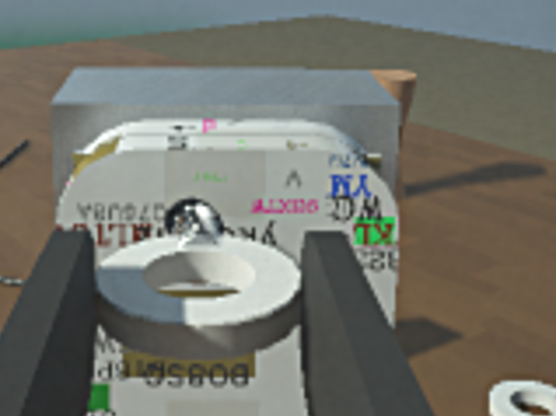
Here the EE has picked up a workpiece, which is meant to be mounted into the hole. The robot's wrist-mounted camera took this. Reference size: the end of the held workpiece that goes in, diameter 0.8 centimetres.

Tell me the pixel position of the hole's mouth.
(191, 223)
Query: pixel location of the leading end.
(198, 227)
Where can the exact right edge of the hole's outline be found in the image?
(217, 223)
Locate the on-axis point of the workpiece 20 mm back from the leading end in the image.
(198, 283)
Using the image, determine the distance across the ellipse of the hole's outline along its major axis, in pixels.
53
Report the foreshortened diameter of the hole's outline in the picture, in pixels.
50
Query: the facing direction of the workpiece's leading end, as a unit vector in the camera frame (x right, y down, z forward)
[-0.02, -0.25, 0.97]
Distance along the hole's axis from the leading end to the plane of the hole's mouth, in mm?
4 mm
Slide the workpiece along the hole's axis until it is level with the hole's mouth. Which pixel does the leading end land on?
(198, 219)
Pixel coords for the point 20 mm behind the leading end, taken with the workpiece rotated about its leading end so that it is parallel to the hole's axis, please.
(198, 283)
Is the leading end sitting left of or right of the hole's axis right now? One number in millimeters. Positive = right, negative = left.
1
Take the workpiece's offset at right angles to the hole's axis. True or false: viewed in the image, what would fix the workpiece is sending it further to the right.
False
